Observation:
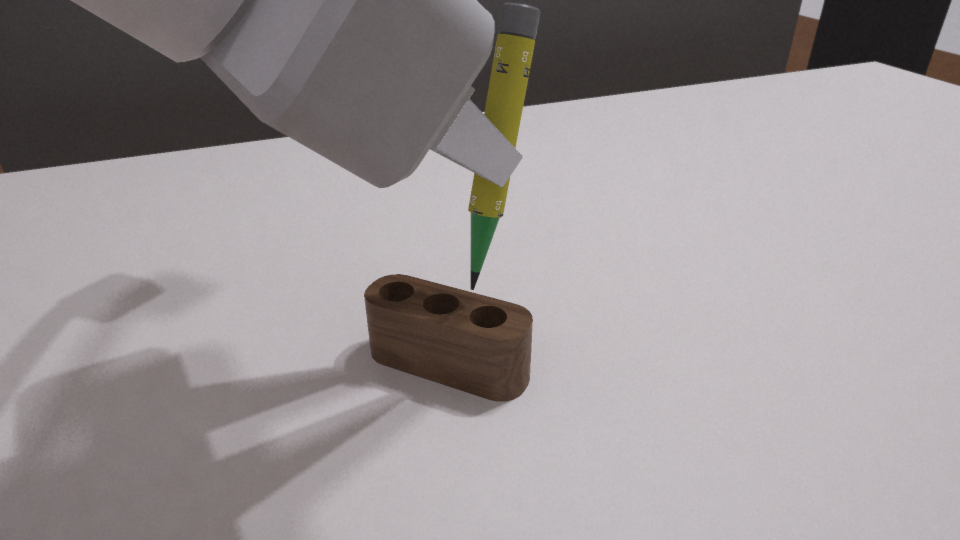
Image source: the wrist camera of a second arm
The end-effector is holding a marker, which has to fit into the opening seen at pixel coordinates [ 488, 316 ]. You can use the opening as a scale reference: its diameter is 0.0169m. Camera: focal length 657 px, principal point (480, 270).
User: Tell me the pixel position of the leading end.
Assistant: (472, 289)
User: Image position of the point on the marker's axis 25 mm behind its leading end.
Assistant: (481, 236)
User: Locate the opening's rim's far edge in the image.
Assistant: (488, 305)
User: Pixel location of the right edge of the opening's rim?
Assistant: (507, 316)
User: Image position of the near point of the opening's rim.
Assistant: (488, 327)
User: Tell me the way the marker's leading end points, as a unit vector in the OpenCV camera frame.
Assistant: [-0.17, 0.95, 0.26]
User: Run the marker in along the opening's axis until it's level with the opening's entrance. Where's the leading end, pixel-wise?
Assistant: (472, 304)
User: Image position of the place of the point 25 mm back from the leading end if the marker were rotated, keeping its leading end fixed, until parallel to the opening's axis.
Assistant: (471, 241)
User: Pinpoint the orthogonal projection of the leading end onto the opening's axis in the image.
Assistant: (488, 300)
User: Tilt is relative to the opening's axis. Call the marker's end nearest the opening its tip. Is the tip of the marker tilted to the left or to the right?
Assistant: The tip is tilted to the left.
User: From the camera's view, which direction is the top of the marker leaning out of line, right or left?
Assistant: Right
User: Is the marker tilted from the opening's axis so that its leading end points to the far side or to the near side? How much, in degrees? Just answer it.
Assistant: 17° to the near side
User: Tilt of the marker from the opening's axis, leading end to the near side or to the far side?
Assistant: near side
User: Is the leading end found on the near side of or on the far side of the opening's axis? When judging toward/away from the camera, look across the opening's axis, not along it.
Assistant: far side
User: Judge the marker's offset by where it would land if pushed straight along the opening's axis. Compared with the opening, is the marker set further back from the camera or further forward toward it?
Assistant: Further back
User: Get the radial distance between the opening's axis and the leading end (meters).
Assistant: 0.0118
